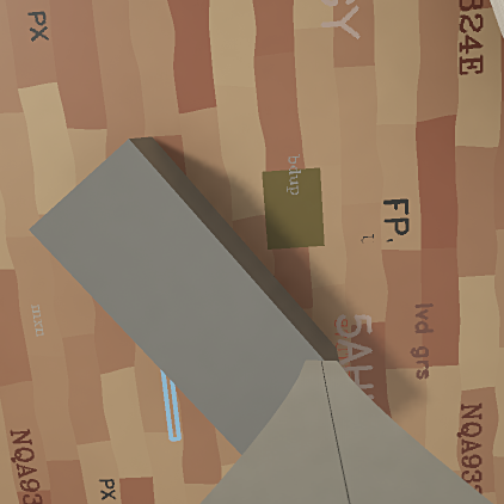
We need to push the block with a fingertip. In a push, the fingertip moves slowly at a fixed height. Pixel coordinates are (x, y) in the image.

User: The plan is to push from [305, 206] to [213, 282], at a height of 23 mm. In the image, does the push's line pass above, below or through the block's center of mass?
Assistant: Through it

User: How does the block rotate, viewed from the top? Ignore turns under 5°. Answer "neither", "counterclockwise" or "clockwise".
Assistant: neither
